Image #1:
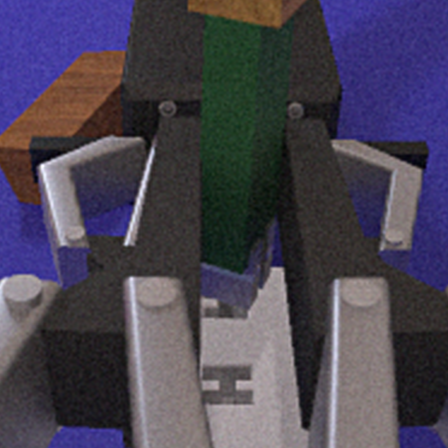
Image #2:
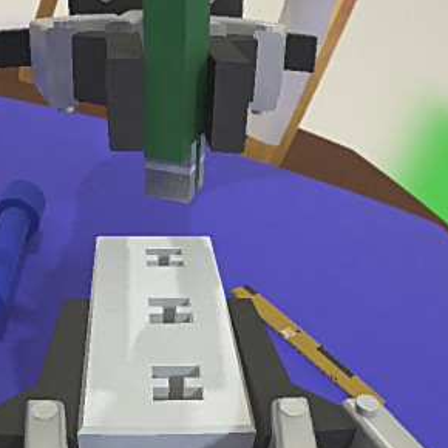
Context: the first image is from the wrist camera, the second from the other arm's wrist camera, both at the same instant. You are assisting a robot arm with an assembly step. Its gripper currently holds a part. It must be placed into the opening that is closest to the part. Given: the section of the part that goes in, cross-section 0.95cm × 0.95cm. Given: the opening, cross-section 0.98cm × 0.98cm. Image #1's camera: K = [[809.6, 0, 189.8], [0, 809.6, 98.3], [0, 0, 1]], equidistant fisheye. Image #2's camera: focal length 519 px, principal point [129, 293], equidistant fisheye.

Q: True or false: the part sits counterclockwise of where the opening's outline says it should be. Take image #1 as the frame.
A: False.
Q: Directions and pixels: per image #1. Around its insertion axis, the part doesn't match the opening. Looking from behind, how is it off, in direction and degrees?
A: Clockwise by 24.1°
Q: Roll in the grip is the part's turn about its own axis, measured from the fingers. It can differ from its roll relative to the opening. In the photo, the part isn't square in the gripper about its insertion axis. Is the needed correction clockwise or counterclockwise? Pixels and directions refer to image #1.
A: Counterclockwise
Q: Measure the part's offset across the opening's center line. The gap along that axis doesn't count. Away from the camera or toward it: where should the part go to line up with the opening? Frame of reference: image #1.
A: Away from it
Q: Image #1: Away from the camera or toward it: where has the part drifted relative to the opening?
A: Toward it
